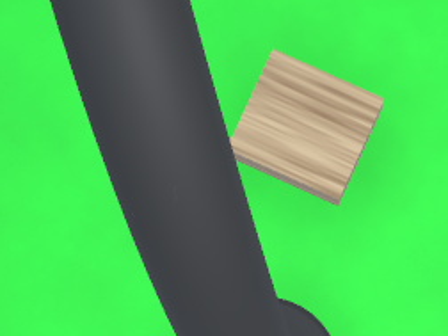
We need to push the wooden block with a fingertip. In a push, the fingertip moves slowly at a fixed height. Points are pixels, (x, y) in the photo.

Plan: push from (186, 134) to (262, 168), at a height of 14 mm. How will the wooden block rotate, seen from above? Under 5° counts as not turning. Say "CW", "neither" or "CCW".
CCW
